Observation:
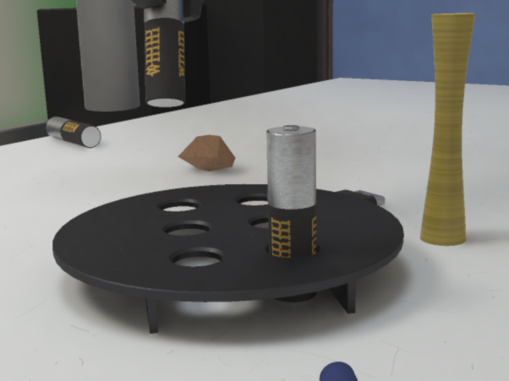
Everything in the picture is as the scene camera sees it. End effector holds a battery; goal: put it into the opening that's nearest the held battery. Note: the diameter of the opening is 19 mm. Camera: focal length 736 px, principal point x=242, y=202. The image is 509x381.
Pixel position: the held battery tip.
x=165, y=102
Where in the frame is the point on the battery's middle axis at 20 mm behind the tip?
x=164, y=60
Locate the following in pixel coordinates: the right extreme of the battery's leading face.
x=185, y=102
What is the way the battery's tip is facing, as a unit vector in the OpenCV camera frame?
[0.02, 1.00, -0.09]
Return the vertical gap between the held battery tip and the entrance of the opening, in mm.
48
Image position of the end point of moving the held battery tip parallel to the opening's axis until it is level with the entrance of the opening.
x=171, y=203
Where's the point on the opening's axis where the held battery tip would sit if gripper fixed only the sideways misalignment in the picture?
x=173, y=103
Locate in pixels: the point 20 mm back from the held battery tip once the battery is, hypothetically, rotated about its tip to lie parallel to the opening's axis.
x=162, y=58
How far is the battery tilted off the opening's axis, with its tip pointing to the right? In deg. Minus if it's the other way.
-2
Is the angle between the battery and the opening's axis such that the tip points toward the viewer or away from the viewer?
toward
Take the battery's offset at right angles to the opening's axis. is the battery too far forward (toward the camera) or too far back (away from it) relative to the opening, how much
too far back, 4 mm
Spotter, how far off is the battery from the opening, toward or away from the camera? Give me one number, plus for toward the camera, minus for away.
-4 mm
